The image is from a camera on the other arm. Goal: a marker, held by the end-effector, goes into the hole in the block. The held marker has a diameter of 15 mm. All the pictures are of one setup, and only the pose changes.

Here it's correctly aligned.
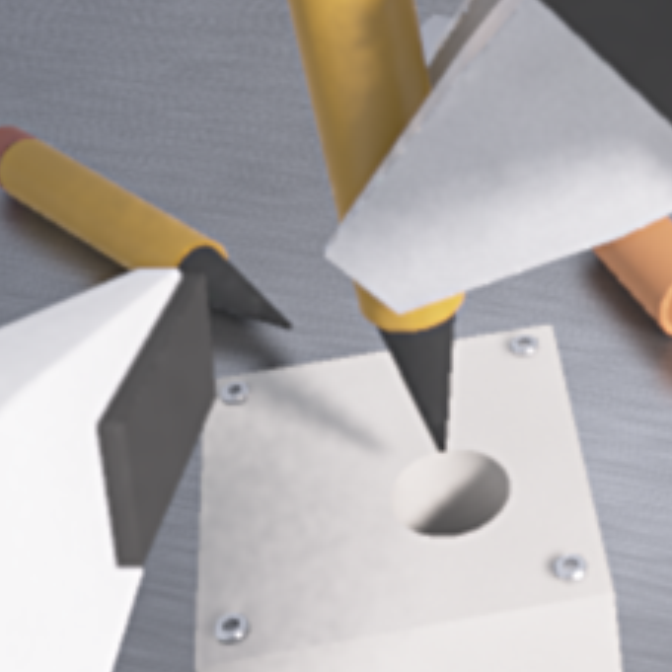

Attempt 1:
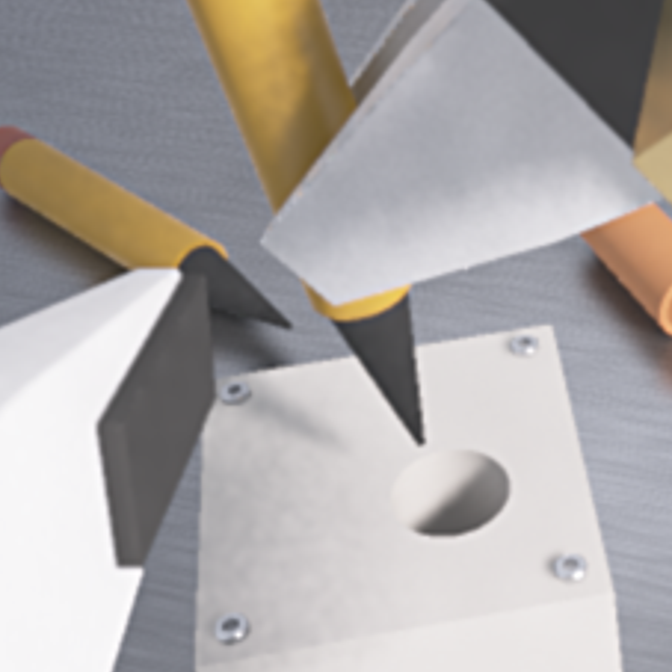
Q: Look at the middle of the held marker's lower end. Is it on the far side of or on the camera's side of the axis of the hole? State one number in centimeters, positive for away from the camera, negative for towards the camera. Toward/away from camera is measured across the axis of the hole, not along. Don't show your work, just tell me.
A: -0.1

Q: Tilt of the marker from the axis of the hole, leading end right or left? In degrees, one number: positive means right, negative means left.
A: 7

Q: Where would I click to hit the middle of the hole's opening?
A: [450, 492]

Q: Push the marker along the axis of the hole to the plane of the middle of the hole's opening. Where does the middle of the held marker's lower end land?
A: [433, 500]

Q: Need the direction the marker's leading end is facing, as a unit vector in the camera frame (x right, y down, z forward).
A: [0.18, 0.73, 0.66]

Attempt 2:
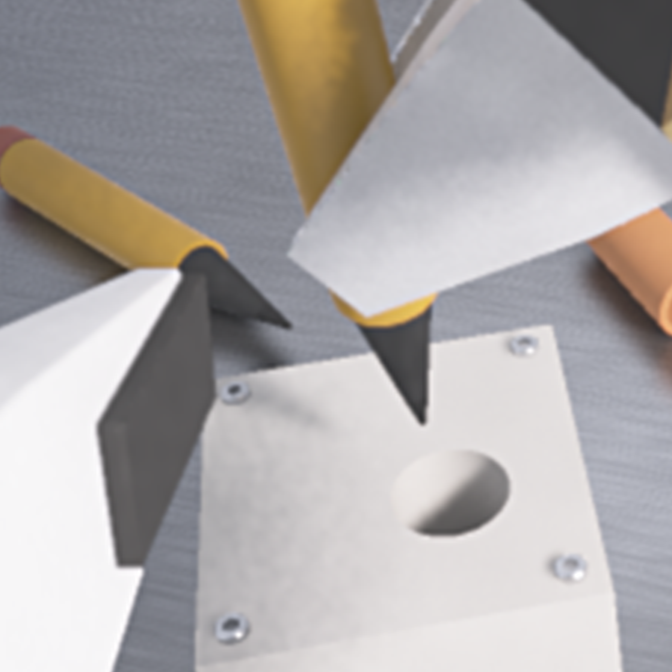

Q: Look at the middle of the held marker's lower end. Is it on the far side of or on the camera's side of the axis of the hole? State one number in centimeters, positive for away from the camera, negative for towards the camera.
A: 0.1

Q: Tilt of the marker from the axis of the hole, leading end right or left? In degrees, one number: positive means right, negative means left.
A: 2

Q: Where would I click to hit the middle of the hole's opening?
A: [450, 492]

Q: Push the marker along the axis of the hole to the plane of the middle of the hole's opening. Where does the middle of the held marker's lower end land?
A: [437, 491]

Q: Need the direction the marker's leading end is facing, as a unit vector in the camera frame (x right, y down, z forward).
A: [0.06, 0.62, 0.78]

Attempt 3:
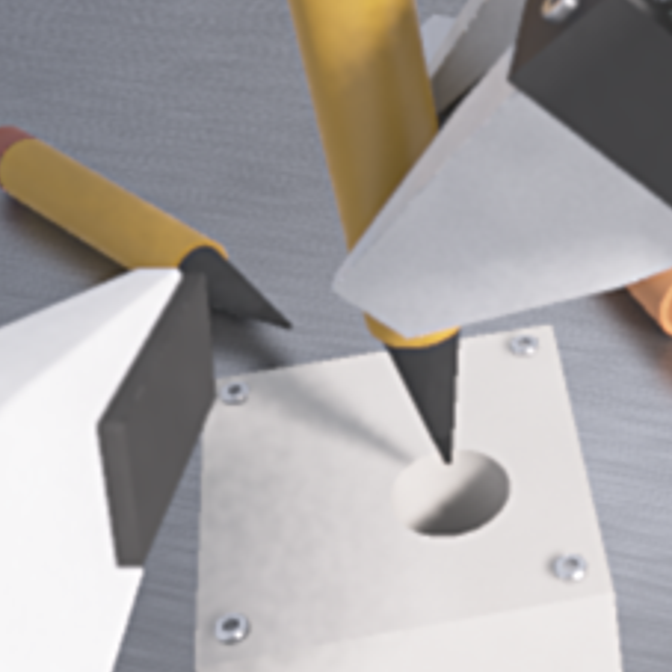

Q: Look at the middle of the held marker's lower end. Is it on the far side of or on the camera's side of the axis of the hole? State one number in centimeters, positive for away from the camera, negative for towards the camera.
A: 0.1

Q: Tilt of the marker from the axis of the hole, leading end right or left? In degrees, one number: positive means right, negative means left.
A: 0

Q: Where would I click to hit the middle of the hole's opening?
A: [450, 492]

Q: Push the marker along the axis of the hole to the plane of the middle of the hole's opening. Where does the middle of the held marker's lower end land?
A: [453, 489]

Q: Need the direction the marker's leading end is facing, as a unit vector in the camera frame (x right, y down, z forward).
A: [0.07, 0.72, 0.69]
